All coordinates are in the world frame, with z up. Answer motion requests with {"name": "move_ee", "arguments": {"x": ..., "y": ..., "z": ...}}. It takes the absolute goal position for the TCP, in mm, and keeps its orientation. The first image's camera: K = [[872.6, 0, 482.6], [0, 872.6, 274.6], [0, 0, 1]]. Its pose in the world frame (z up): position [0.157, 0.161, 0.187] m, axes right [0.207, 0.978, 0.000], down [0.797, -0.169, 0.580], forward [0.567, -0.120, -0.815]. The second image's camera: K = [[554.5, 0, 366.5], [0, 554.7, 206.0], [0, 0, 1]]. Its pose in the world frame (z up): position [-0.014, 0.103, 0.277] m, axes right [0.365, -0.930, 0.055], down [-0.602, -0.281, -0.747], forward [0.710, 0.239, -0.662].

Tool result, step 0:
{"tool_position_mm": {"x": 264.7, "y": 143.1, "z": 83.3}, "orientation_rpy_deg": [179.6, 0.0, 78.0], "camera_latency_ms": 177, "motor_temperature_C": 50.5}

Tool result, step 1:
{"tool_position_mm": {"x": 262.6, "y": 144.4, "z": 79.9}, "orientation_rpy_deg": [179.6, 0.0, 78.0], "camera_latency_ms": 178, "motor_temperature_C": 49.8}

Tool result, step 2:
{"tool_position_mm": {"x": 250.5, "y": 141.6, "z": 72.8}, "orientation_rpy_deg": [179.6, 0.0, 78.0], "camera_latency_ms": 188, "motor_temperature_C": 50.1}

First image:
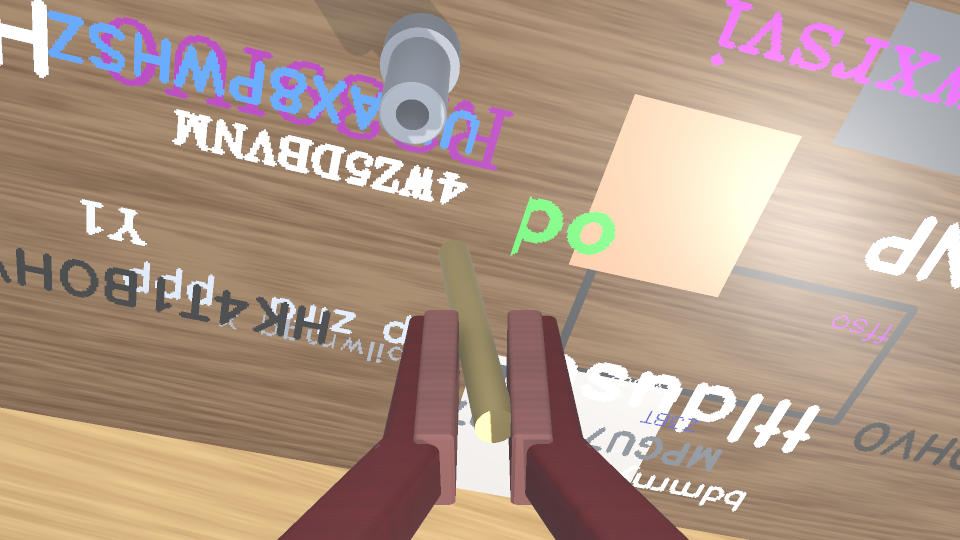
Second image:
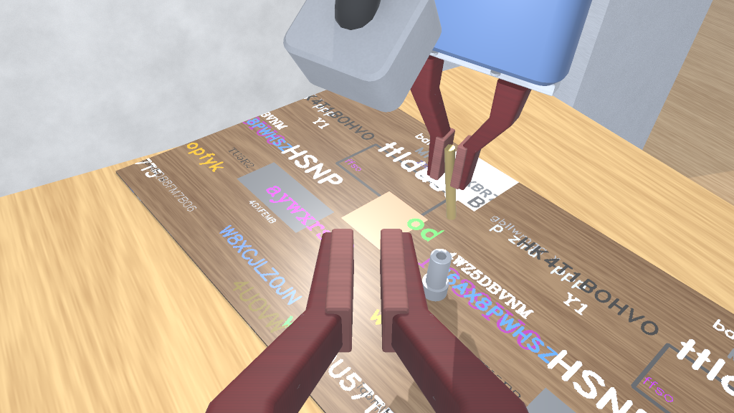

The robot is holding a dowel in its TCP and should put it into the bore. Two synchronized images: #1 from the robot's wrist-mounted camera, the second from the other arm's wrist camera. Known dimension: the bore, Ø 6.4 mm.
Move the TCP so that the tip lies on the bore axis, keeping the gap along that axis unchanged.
{"name": "move_ee", "arguments": {"x": 223.9, "y": 139.4, "z": 72.8}}

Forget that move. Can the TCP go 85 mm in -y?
{"name": "move_ee", "arguments": {"x": 250.5, "y": 56.6, "z": 72.8}}

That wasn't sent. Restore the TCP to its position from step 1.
{"name": "move_ee", "arguments": {"x": 262.6, "y": 144.4, "z": 79.9}}

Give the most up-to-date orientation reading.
[179.6, 0.0, 78.0]
